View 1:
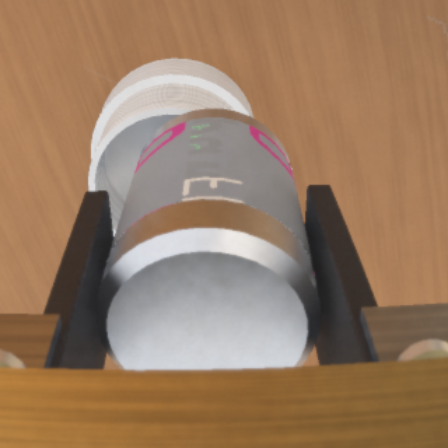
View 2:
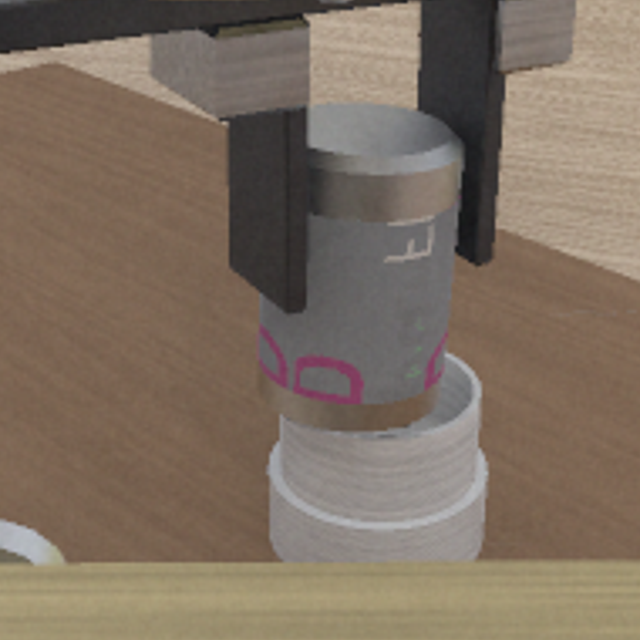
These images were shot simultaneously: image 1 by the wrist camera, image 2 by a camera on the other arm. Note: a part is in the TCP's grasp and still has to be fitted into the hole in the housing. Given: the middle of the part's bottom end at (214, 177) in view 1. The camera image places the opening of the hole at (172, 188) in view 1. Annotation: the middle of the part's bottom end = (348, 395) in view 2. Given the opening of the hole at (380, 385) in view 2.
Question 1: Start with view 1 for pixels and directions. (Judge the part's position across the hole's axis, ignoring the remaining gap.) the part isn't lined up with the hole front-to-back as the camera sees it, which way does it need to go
back, away from the camera
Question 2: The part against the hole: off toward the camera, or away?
toward the camera
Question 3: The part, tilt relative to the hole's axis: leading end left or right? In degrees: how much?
Right, 2°
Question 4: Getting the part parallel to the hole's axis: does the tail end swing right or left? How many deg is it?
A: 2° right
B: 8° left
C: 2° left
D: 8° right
A
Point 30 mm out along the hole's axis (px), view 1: (165, 274)
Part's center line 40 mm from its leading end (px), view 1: (208, 305)
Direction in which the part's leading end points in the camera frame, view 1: [0.10, -0.51, 0.86]
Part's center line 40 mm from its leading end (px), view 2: (363, 167)
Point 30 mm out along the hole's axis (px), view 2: (386, 224)
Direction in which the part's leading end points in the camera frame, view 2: [-0.06, 0.92, 0.38]
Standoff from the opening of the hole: 2.2 mm
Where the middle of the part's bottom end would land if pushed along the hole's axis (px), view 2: (348, 406)
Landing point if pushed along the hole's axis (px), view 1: (213, 173)
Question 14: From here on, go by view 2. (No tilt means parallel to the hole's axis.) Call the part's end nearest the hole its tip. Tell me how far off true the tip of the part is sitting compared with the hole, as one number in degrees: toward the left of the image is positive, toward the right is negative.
2°
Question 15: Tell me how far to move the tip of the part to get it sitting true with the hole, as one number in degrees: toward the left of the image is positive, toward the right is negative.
-2°
